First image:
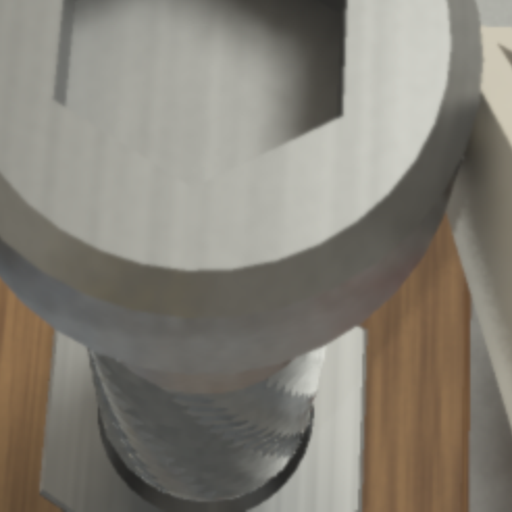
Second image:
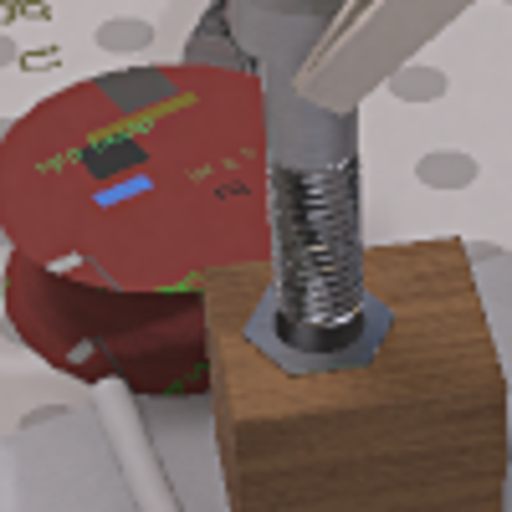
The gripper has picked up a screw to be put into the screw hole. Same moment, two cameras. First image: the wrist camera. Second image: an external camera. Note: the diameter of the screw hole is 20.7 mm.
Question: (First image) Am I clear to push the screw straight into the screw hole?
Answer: Yes. It's lined up and straight, so slide it straight in.
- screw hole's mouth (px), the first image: (205, 408)
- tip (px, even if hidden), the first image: (206, 397)
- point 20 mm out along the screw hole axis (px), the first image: (204, 358)
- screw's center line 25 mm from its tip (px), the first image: (205, 328)
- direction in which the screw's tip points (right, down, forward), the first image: [0.01, 0.42, 0.91]
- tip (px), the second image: (319, 300)
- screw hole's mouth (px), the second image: (319, 322)
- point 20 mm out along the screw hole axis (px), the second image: (316, 253)
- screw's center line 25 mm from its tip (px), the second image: (315, 213)
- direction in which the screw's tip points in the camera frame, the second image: [-0.02, 0.66, 0.75]
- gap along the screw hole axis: 6 mm
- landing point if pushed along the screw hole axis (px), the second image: (320, 321)
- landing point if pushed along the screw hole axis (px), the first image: (206, 412)
